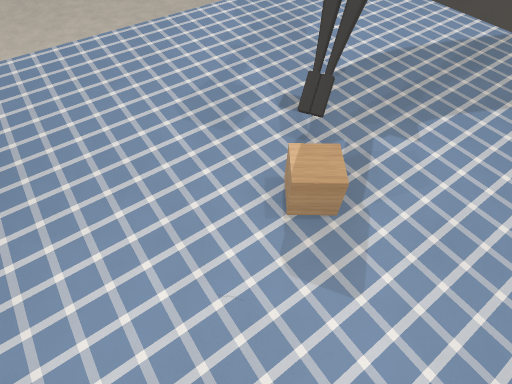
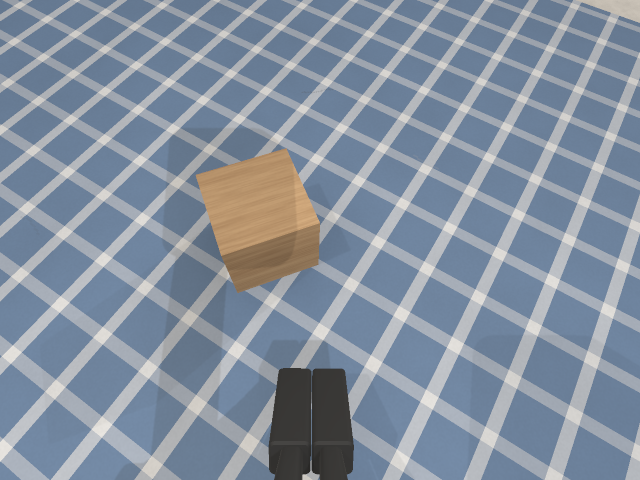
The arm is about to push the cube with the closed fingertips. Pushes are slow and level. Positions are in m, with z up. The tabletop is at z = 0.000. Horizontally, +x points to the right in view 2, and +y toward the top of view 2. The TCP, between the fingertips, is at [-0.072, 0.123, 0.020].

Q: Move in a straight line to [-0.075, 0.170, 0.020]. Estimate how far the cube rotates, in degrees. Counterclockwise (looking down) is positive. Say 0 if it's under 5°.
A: 18

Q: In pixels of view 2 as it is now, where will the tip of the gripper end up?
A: [303, 224]

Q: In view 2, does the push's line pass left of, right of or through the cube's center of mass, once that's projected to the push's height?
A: Right of it

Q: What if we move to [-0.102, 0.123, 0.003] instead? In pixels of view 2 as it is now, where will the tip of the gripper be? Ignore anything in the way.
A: [213, 390]

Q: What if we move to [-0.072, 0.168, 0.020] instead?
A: [313, 232]

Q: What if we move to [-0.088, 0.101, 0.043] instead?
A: [228, 479]
